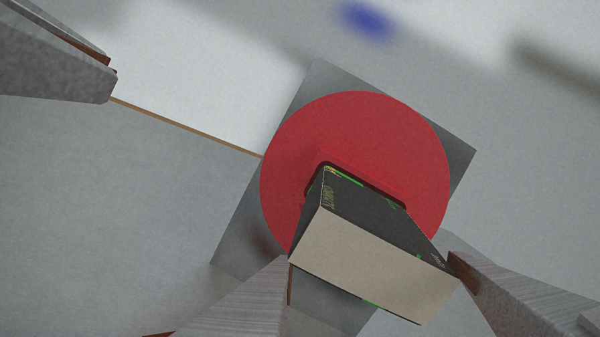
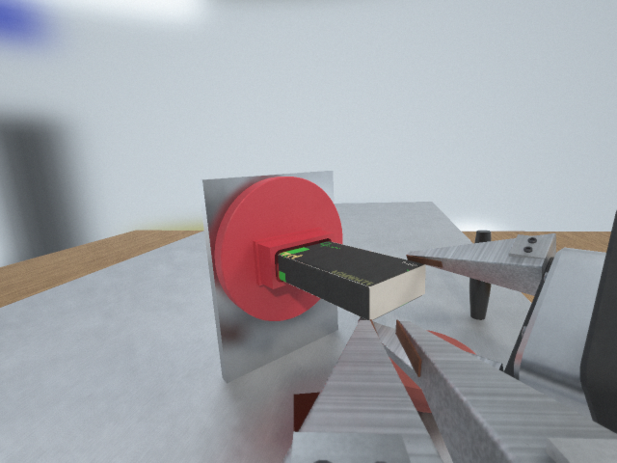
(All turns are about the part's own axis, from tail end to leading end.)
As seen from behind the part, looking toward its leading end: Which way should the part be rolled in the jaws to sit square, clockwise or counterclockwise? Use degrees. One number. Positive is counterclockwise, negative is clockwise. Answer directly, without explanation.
+27.7

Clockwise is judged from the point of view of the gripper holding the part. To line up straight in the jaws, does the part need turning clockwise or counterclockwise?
counterclockwise

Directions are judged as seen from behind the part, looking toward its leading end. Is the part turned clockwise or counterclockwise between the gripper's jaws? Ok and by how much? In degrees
27.7 deg clockwise
